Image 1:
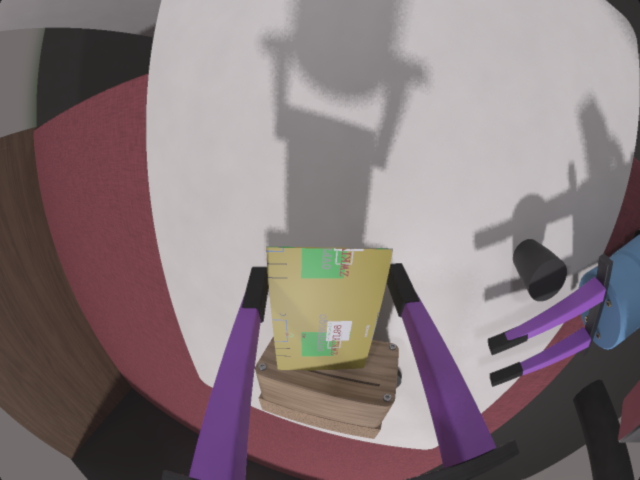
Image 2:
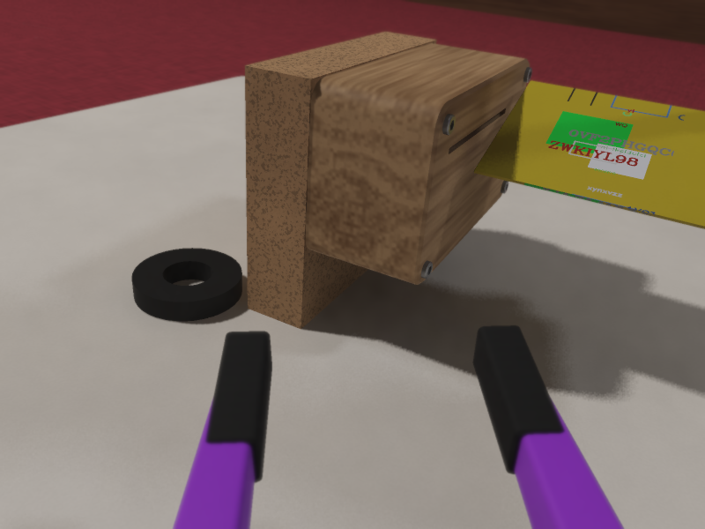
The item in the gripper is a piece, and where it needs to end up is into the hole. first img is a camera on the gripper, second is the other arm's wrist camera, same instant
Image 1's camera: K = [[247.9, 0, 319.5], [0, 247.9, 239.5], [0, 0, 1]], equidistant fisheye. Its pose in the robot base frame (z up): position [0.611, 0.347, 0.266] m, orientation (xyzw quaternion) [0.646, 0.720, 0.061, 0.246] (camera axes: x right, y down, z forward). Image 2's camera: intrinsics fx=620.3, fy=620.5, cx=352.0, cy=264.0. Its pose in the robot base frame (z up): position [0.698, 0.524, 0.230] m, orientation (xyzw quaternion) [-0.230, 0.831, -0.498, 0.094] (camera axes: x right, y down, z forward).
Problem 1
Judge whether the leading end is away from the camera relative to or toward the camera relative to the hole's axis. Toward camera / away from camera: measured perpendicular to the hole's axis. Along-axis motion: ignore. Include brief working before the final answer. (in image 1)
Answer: Image 1: leading end at [321, 369], hole at [337, 376]
Image 2: leading end at [504, 123], hole at [480, 128]
Let g be the gap along the axis, d the offset away from image 1's camera, and s the offset to the right in image 1
s ≈ -10.4 mm
In image 1 it looks 3.0 mm out along the axis: 0.55 g + 0.84 d + 0.05 s = 3.0
In image 2 it looks 6.8 mm out along the axis: 0.97 g + 0.11 d - 0.23 s = 6.8
Solving: g = 4.4 mm, d = 1.3 mm
=> away
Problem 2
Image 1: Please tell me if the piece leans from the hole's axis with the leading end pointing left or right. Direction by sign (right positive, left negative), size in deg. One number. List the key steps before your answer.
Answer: Leading end at [321, 369]
50 mm back along its center line: [326, 312]
If it were straight, that would be at [326, 312]
The difference has a component of 0.0 px left
At about 2.04 px/mm, that's 0.0 / 2.04 = 0.0 mm
Its back end leans asin(0.0 / 50) = 0° that way
=> 0
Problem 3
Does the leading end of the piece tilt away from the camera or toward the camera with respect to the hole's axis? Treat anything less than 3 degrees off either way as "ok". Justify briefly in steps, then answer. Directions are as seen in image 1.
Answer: If it were straight, the piece would be seen about 34° from end-on
It's seen about 34° from end-on
Its back end leans 34 - 34 = 0°
=> ok
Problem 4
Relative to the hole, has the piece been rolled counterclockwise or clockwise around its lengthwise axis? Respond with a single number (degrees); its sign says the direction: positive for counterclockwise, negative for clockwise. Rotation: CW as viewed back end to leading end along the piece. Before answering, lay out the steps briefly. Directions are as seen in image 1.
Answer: Across its leading end, its midline runs from [280, 369] to [361, 368]
Matched to the hole, that would run from [283, 359] to [361, 378]
So it's rolled about 19° counterclockwise
=> 19
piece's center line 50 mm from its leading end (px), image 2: [673, 158]
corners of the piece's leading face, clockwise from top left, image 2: [529, 82], [528, 84], [475, 170], [475, 167]
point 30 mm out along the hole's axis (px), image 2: [579, 149]
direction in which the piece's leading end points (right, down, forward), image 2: [-0.88, -0.29, 0.38]
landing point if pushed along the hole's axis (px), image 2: [490, 120]
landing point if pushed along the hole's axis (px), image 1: [321, 373]
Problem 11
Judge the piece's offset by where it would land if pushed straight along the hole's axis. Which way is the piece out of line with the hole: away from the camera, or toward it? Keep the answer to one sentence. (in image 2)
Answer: It is out of line away from the camera.
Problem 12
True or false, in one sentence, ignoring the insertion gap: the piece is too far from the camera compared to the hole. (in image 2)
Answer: True, it is too far from the camera.
